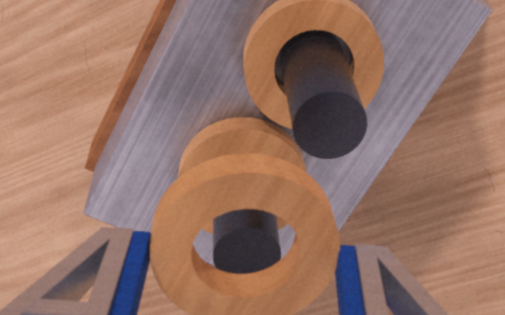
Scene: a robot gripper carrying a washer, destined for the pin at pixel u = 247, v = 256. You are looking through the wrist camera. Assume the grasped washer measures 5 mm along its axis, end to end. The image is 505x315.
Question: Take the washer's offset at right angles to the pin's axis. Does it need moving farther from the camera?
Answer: Yes.
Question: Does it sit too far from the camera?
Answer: No.
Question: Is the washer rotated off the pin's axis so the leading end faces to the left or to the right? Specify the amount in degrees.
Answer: Left, 2°
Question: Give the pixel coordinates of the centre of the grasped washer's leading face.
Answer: (243,232)
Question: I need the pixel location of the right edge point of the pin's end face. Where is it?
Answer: (281,254)
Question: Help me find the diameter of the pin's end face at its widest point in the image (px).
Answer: 68 px
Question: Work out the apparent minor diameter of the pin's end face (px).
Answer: 55 px
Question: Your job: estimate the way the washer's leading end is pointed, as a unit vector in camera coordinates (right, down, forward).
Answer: [-0.10, -0.54, 0.84]
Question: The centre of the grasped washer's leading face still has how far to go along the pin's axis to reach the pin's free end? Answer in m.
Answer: 0.0184 m
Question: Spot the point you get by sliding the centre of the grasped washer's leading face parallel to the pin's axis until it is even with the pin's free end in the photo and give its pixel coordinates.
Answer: (240,165)
